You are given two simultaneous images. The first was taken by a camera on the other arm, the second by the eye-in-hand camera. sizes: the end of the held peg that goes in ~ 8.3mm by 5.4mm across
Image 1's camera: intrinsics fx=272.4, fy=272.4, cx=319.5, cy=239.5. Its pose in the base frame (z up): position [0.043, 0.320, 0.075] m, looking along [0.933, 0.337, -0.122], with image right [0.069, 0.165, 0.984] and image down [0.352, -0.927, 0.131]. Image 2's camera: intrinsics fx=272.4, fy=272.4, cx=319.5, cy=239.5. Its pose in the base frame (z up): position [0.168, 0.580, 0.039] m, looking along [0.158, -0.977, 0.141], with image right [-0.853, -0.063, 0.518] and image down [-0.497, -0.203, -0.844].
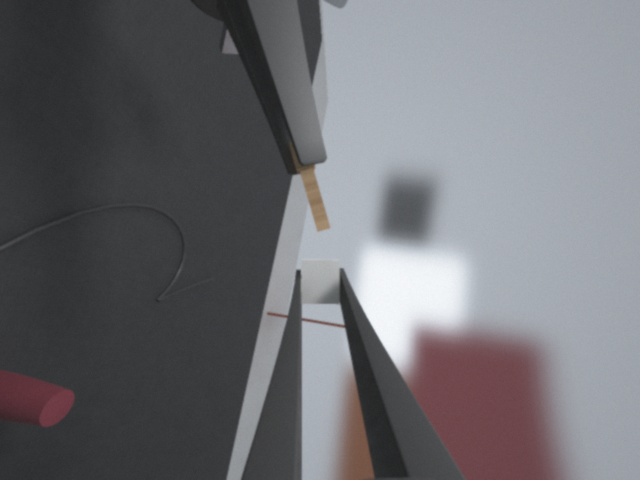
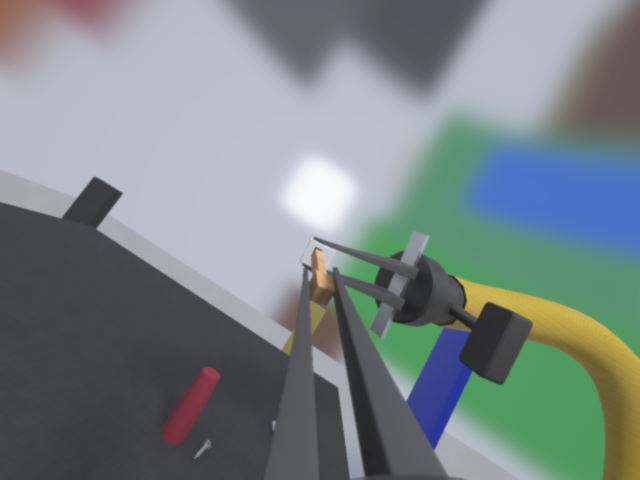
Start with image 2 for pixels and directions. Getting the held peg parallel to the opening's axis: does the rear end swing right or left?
Left

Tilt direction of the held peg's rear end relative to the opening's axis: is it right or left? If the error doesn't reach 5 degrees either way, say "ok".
ok

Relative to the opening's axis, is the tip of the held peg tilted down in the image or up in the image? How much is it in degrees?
Up, 20 degrees

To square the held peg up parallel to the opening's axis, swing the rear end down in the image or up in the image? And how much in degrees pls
Up, 20 degrees

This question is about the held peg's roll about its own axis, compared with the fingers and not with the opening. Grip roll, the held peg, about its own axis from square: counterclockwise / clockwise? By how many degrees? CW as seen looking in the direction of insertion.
Clockwise, 29 degrees
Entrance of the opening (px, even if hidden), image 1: (323, 261)
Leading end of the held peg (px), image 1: (324, 230)
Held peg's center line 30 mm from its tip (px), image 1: (310, 182)
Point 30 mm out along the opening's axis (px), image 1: (324, 213)
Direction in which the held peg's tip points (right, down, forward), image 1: [0.28, 0.96, 0.03]
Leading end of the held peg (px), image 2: (316, 255)
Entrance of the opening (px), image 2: (316, 253)
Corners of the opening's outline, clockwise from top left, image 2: (315, 246), (322, 250), (317, 260), (310, 256)
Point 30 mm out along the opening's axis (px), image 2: (316, 256)
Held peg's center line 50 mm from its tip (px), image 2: (321, 291)
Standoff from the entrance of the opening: 19.2 mm
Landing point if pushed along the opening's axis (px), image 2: (316, 253)
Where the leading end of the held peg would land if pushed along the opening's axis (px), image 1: (323, 261)
